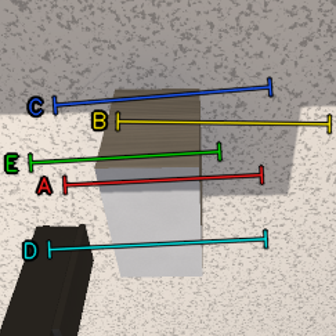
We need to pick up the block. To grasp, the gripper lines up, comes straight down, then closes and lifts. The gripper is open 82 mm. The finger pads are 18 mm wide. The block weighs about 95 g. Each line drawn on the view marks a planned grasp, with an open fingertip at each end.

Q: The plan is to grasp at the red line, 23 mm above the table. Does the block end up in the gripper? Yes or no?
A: Yes
